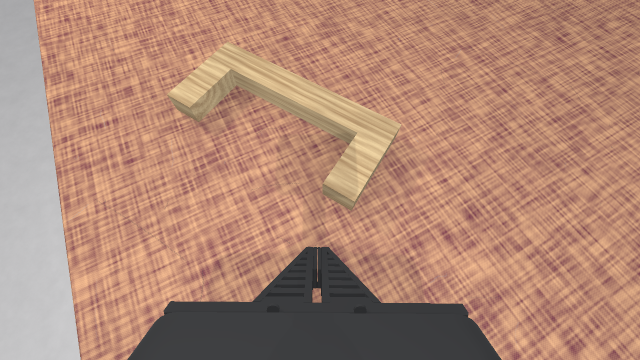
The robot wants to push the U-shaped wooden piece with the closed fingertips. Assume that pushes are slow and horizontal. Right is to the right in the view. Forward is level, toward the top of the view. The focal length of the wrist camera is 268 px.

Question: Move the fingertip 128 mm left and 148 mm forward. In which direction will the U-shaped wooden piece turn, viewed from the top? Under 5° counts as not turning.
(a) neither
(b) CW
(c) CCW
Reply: b

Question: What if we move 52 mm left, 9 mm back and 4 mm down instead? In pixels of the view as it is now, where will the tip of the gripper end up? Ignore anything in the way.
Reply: [229, 272]

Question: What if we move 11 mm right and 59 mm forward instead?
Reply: [333, 168]
